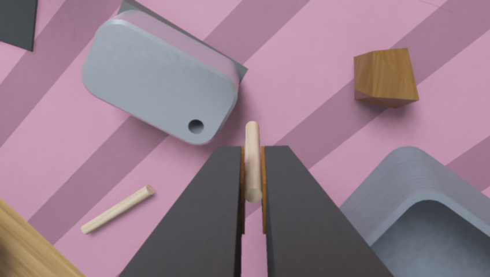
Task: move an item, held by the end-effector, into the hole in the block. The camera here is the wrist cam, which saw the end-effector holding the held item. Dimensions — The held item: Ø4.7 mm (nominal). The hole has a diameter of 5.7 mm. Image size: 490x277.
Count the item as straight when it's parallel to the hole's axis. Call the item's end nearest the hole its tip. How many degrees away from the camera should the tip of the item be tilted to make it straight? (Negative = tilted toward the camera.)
2°
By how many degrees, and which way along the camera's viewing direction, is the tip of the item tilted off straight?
2° toward the camera
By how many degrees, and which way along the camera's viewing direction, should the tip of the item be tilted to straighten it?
2° away from the camera
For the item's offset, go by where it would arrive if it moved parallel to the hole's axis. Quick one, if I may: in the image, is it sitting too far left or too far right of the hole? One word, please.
right
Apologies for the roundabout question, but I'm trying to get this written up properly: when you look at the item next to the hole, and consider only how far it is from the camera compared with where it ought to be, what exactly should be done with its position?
Move it farther from the camera
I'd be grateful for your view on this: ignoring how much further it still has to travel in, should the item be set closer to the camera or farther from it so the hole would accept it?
farther
